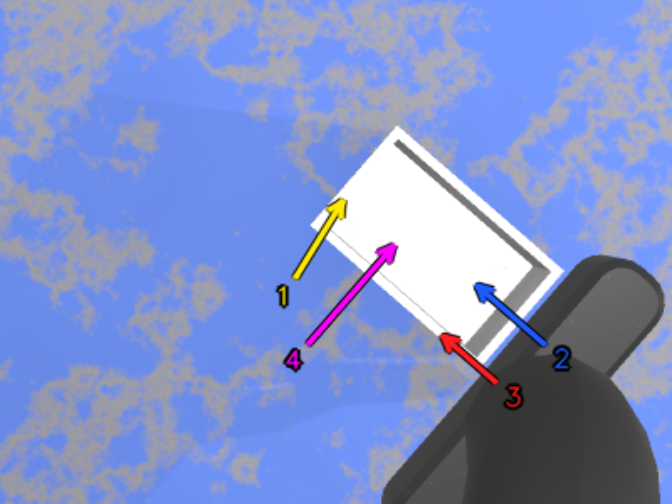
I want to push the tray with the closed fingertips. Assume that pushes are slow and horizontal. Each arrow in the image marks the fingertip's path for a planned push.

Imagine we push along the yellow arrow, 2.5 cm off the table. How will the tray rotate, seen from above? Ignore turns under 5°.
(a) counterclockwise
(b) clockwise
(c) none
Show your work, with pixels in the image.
The push goes from (295, 277) to (342, 201).
In the image, it goes mostly up.
The center of mass is at (431, 245).
The push's line passes left of the center of mass.
Pushing up, left of the center of mass, turns it clockwise.
Answer: b
